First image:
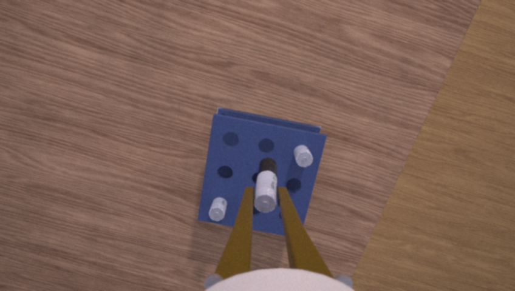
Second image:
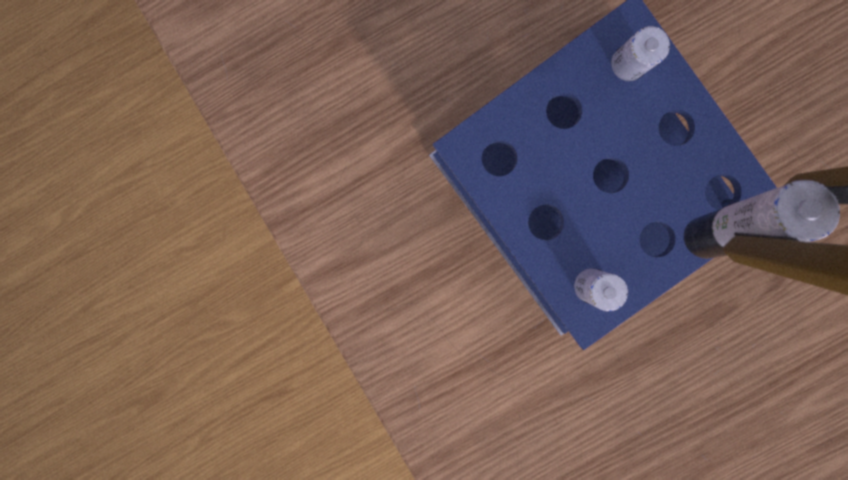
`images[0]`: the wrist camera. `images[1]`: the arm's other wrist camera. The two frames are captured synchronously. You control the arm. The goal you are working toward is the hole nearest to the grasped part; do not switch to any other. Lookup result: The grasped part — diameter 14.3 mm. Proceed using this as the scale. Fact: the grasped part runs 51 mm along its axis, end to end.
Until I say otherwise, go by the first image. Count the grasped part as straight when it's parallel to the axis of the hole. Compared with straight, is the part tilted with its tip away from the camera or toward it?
It's tilted with its tip toward the camera.
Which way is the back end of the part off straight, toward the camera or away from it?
Away from the camera, by 9.4°.
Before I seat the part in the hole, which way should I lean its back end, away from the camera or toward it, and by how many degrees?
Toward the camera, by 9.4 degrees.
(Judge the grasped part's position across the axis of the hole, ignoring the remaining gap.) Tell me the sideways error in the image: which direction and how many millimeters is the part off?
Right, 1 mm
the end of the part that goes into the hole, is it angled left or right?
right
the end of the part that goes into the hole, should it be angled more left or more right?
left
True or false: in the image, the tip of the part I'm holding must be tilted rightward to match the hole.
False
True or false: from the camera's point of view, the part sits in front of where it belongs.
False
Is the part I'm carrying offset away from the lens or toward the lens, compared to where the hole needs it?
It's offset away from the lens.
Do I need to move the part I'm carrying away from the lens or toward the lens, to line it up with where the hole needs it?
I need to move it toward the lens.
